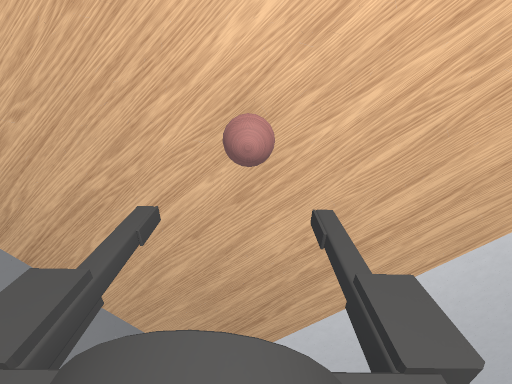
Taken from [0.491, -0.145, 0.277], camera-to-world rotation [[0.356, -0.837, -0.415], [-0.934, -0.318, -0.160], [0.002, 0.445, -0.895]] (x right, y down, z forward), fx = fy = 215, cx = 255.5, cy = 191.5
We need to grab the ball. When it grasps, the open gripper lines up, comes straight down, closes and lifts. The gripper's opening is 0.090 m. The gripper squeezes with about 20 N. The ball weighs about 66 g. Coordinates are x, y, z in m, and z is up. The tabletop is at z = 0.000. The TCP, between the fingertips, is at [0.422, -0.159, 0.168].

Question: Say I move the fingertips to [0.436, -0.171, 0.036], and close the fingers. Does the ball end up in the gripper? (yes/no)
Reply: yes
